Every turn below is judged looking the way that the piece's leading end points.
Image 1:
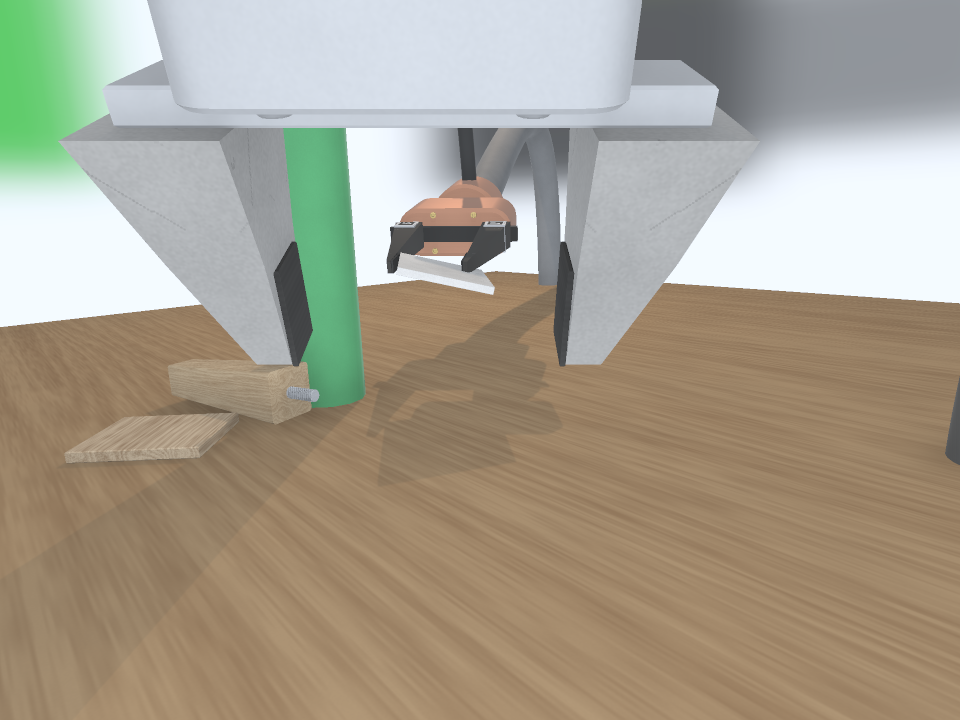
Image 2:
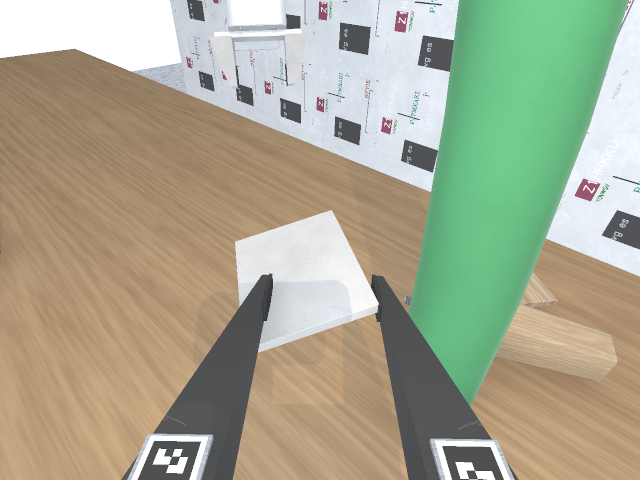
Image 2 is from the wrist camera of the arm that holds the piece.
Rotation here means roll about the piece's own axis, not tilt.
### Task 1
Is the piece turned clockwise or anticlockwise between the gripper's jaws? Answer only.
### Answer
anticlockwise
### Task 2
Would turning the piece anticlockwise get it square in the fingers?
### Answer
no
